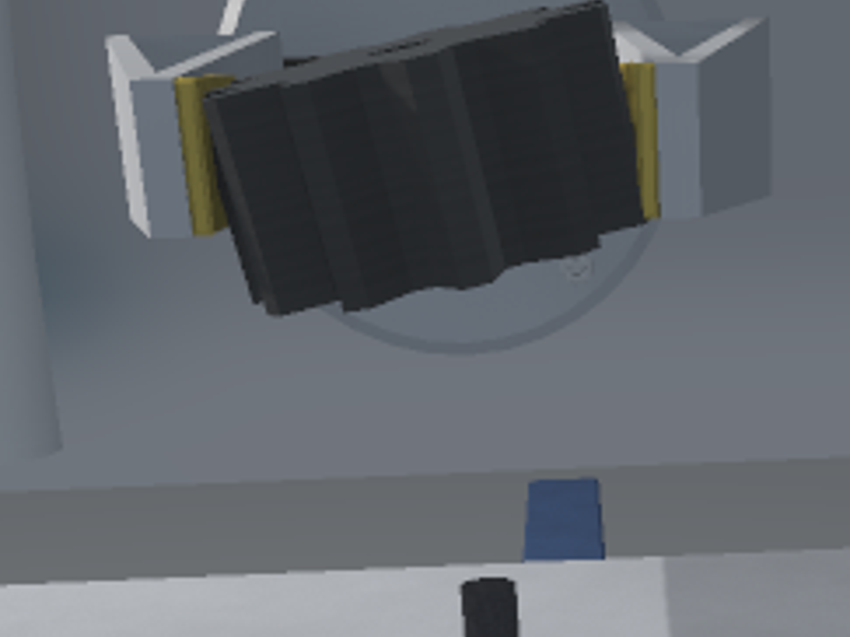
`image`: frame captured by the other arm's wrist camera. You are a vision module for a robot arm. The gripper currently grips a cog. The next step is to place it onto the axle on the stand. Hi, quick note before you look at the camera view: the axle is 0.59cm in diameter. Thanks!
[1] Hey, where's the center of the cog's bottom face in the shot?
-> (453, 256)
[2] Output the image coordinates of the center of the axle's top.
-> (488, 584)
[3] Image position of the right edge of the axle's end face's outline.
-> (516, 583)
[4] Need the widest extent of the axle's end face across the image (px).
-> 56
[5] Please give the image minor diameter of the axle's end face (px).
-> 14
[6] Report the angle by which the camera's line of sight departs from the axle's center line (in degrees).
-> 75
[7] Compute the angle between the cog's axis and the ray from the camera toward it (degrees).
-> 82
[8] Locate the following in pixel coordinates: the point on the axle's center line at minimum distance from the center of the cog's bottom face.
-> (464, 256)
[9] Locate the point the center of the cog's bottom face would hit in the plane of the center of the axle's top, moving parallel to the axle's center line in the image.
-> (478, 584)
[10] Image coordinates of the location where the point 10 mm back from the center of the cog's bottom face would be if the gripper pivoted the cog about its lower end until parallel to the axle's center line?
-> (445, 149)
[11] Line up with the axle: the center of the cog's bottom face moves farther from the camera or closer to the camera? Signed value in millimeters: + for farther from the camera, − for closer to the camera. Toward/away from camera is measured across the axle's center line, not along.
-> -0.5
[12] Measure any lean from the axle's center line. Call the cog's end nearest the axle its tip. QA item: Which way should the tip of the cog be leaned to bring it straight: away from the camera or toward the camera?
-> The tip should be leaned 3° toward the camera.
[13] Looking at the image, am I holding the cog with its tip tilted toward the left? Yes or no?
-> No
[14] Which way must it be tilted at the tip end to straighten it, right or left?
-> left
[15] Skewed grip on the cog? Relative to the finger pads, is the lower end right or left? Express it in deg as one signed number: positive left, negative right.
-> -10
